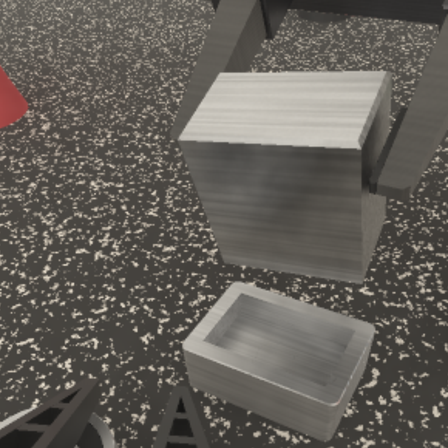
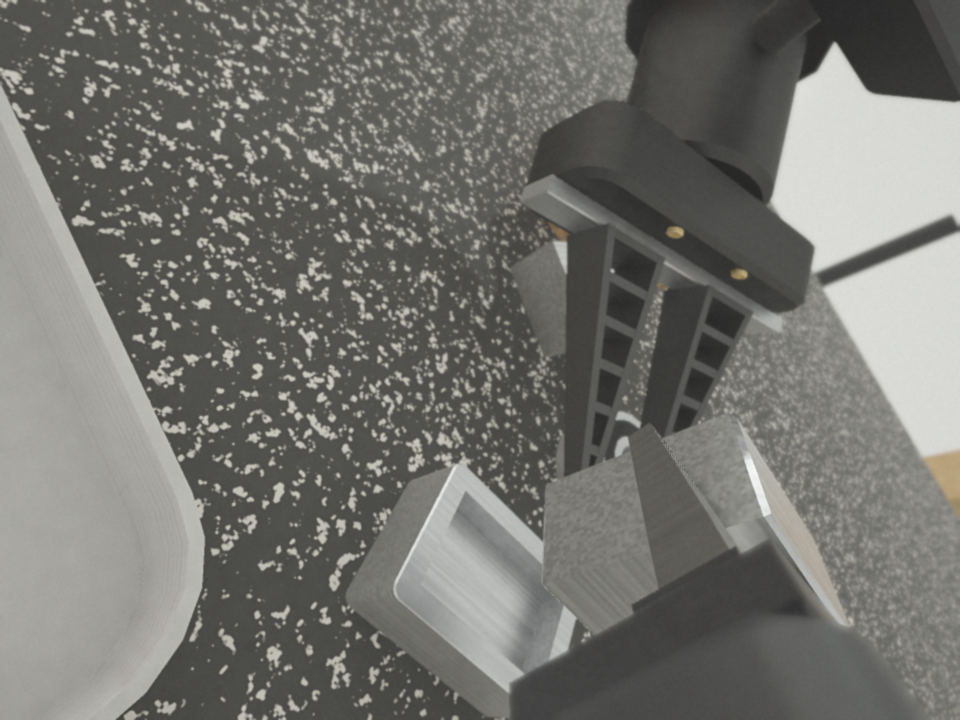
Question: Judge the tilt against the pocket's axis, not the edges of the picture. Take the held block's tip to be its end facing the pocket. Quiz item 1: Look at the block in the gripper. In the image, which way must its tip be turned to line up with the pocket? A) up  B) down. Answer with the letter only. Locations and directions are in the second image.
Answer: A

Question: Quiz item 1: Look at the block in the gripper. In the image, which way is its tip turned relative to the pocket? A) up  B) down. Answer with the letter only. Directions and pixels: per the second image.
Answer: B

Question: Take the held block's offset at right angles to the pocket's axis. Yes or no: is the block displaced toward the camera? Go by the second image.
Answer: Yes

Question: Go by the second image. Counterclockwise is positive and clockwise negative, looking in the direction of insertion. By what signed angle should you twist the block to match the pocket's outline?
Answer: -4.7°

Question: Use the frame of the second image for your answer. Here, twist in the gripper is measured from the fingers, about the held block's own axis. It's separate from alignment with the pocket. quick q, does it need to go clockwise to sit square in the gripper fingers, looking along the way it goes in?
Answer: yes

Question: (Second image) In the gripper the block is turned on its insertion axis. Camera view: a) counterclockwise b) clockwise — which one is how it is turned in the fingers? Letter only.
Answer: a

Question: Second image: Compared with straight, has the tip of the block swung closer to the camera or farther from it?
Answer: closer

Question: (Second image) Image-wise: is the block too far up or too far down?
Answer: Too far down

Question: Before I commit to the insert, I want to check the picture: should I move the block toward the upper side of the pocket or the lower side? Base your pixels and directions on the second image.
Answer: Move it toward the upper side in the picture.
